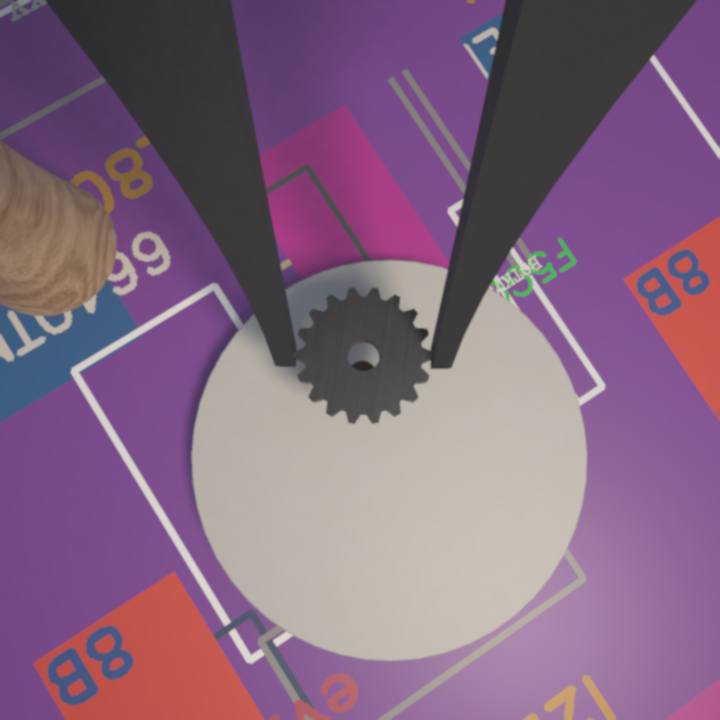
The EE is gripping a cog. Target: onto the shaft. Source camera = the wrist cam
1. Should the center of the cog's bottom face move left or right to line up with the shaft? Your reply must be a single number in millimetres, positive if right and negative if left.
0

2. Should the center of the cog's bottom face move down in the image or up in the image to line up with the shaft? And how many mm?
4 mm down
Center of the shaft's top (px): (362, 374)
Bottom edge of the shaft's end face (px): (362, 389)
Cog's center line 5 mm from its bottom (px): (363, 355)
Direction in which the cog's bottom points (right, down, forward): [-0.01, 0.11, 0.99]

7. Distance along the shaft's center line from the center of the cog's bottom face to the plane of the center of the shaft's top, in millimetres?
Can't tell exactly when looking along the axis: roughly 0 to 13 mm. A side view would settle it.
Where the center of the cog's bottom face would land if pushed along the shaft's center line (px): (363, 359)
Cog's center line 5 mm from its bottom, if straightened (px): (364, 355)
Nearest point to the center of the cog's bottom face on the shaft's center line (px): (362, 374)
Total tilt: 3°
